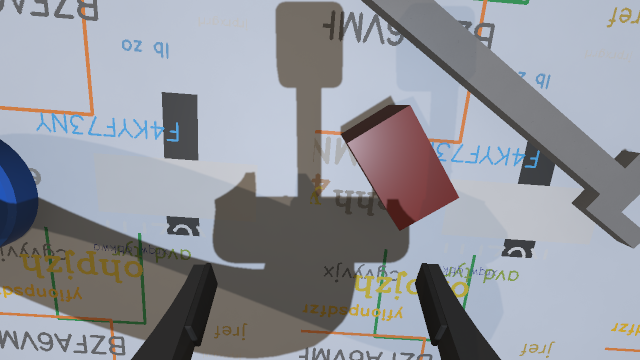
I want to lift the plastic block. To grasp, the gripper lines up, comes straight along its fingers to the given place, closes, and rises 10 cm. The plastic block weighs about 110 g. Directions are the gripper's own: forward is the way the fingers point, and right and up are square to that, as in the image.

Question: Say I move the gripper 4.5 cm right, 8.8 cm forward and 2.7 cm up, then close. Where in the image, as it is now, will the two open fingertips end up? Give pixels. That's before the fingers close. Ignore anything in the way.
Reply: [329, 105] and [469, 105]

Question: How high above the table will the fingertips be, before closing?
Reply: 4.4 cm

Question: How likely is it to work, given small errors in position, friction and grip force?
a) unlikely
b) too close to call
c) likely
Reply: a

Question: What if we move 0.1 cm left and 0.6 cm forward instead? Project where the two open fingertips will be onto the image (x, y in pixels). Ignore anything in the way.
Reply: [216, 260] and [411, 260]

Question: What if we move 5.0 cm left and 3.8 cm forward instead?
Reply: [128, 204] and [292, 204]

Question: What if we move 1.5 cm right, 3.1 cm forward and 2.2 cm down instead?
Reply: [270, 246] and [424, 246]

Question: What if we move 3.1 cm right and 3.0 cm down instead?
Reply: [298, 313] and [473, 313]

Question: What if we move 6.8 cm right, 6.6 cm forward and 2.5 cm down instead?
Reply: [367, 203] and [496, 203]

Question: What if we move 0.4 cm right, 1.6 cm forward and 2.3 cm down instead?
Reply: [241, 273] and [406, 273]
